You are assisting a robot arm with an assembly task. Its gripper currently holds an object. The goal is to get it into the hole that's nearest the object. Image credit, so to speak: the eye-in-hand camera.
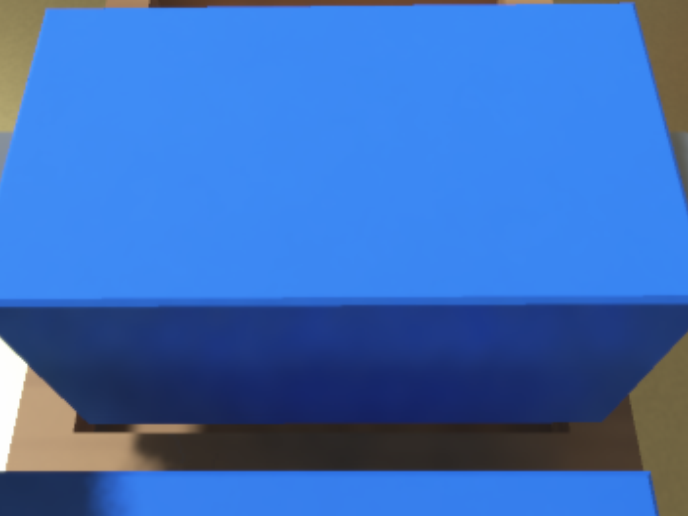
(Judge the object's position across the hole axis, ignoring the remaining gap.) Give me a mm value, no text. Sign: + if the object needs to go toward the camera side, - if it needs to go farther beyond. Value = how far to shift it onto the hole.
-1.2
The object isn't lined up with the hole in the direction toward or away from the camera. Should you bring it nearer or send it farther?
Farther
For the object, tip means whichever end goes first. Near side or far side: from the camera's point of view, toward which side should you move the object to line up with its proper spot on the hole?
Far side
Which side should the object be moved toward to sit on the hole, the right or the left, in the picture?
left
